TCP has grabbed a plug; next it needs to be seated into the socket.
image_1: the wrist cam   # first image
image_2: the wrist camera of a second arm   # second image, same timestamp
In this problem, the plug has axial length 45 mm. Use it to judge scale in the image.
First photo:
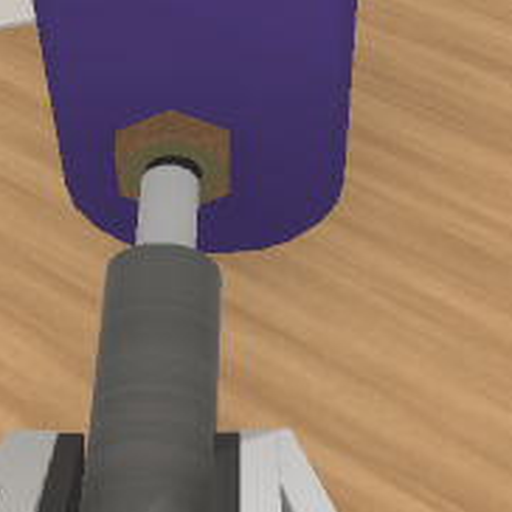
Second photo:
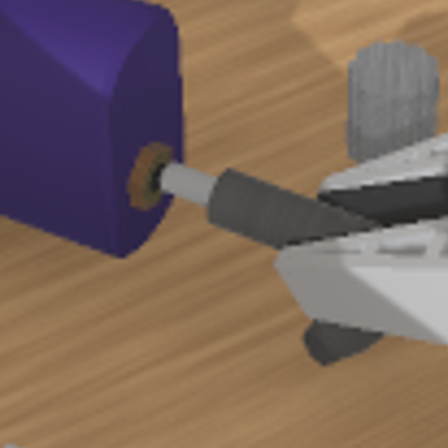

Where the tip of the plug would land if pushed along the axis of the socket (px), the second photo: (156, 172)
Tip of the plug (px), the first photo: (170, 176)
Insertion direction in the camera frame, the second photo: [-0.88, -0.24, 0.41]
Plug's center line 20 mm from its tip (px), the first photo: (157, 367)
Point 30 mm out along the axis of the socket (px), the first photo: (161, 468)
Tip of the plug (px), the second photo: (164, 174)

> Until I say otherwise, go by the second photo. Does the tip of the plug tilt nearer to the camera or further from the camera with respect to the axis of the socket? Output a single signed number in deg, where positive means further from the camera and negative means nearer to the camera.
-1
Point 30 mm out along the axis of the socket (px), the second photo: (313, 229)

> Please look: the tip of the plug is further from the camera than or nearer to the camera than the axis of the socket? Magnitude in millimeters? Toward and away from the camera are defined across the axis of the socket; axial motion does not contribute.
1.3 mm nearer
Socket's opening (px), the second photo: (157, 178)
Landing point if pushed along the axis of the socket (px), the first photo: (171, 163)
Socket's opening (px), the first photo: (173, 173)
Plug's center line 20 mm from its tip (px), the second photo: (266, 213)

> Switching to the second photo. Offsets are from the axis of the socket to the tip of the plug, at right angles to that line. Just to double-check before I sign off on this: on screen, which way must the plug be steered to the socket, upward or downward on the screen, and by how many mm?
Downward, 1.0 mm

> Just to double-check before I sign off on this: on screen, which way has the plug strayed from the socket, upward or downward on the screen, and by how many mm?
Upward, 1.0 mm
